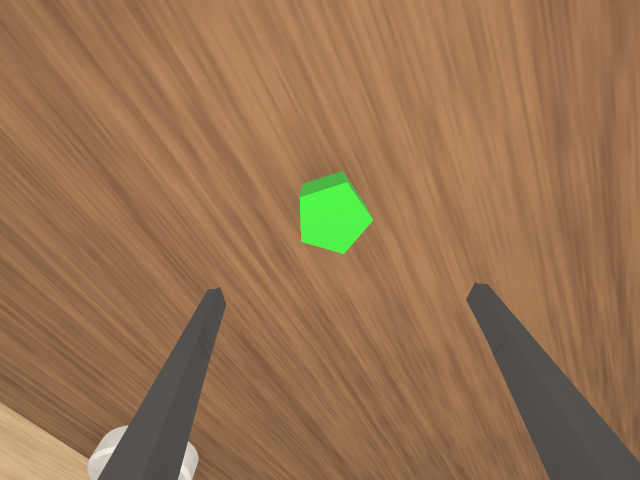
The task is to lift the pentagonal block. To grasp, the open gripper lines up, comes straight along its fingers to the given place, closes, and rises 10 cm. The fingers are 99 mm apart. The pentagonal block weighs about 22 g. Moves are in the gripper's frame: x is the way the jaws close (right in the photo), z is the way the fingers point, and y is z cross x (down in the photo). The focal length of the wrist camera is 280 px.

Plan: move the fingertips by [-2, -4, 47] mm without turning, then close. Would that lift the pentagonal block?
Yes.

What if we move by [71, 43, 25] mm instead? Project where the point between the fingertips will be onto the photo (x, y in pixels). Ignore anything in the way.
[464, 304]

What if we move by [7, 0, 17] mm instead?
[358, 262]

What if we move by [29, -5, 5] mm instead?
[418, 273]

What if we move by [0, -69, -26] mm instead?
[377, 152]
